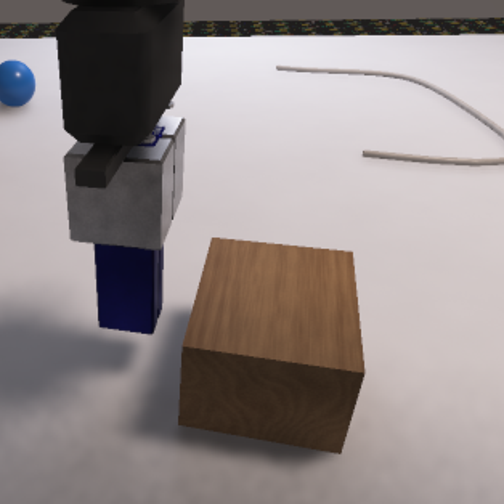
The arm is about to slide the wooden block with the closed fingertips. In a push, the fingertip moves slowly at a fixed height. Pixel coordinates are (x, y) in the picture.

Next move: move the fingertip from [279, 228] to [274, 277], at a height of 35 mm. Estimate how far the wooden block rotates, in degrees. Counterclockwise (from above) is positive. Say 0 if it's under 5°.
0

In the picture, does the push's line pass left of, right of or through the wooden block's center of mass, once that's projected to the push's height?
Through it

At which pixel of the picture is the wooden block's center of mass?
[269, 334]

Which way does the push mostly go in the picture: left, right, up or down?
down
